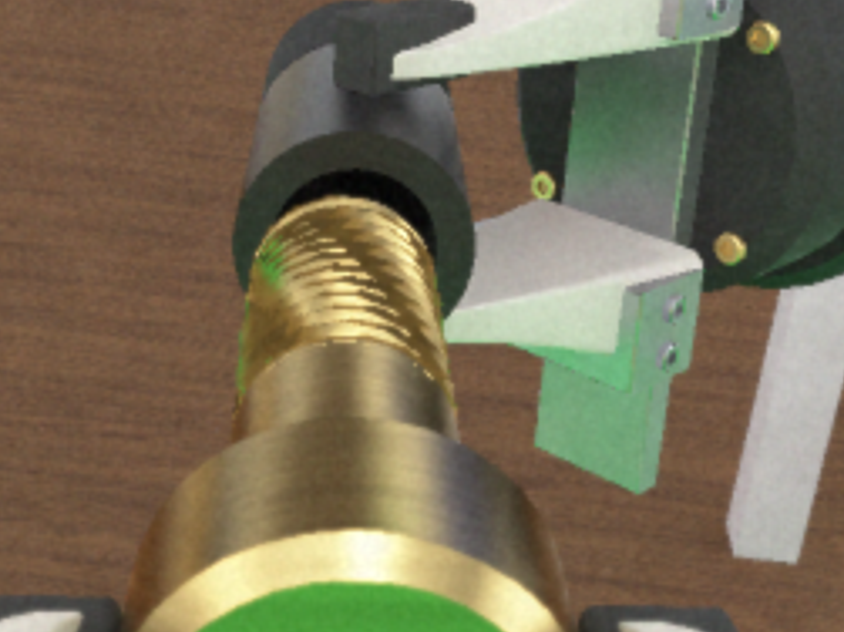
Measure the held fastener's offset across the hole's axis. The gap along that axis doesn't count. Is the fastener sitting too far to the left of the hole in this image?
Yes
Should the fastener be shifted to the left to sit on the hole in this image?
No
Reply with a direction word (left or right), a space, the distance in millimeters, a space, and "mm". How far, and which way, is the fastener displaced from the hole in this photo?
left 1 mm
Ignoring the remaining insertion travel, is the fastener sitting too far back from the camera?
No.
